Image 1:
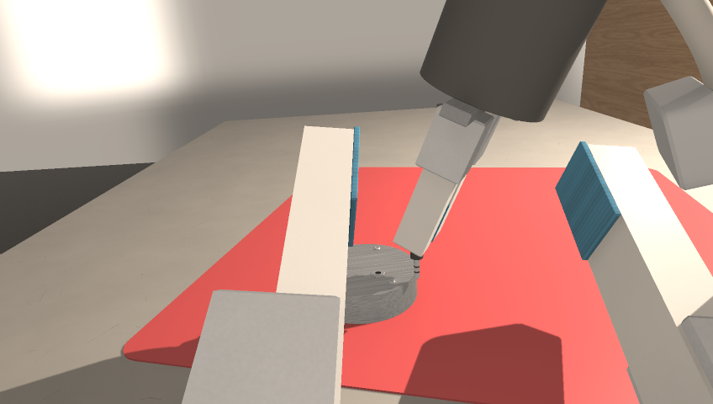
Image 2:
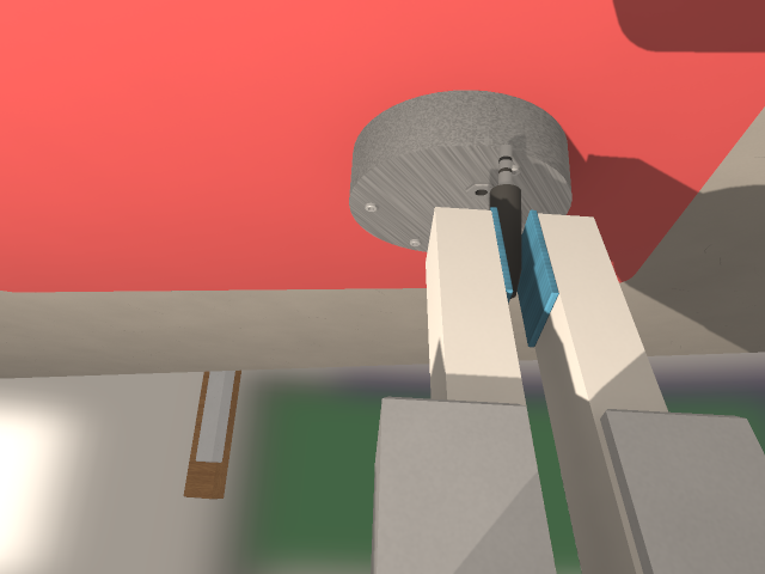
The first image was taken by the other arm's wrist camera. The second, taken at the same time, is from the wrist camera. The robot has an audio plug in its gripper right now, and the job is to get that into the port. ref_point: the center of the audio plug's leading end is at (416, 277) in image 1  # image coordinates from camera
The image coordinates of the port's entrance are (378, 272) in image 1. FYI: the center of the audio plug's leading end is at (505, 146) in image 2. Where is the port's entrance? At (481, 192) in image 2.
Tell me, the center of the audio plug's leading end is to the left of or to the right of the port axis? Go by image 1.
right
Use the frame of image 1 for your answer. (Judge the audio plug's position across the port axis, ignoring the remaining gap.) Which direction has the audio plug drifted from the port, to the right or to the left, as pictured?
It has drifted to the right.
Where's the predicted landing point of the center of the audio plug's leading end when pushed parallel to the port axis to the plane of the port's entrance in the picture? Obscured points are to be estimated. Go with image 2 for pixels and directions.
(505, 142)
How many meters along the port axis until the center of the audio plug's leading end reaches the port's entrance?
0.0013 m
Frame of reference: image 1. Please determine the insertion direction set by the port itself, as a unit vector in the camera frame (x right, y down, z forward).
[0.07, 0.94, 0.33]
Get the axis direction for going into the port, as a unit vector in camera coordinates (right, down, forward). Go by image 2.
[0.05, -0.94, 0.34]
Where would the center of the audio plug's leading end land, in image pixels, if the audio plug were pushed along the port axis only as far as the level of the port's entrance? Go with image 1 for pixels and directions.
(416, 279)
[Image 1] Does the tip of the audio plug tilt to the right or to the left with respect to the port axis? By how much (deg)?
1° left
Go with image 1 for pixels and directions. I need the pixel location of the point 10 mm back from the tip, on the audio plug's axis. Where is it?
(416, 263)
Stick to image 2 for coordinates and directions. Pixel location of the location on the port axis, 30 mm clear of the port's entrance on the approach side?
(482, 281)
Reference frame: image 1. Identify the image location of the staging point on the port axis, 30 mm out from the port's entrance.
(375, 230)
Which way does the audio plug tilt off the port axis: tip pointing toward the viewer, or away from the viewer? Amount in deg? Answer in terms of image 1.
2° toward
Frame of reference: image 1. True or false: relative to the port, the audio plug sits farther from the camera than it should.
False
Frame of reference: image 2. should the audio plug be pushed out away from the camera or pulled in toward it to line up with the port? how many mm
pushed out away from the camera, 25.6 mm
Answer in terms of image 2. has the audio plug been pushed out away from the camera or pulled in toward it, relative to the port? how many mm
pulled in toward the camera, 25.6 mm
